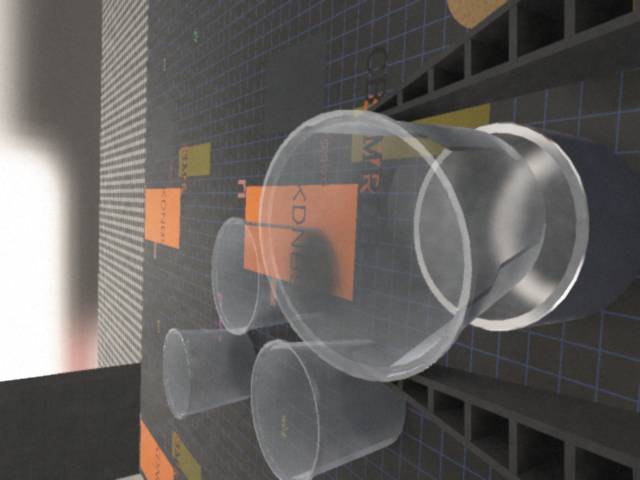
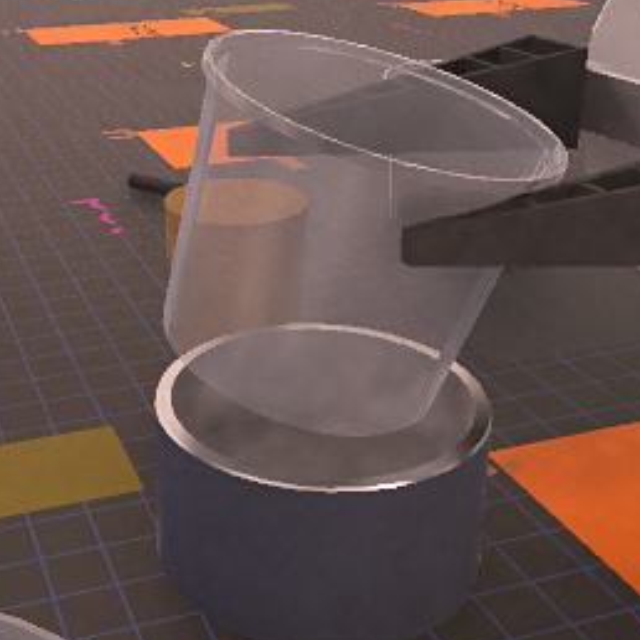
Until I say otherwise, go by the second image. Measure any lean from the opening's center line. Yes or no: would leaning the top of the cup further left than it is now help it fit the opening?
yes
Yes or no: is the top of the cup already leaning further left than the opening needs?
no
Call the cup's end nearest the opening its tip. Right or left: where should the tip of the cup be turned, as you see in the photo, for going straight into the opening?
right
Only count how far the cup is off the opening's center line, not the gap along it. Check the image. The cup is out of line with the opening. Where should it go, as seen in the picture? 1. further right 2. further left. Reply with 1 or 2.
1
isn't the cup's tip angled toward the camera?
no
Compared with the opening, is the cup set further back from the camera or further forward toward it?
Further back
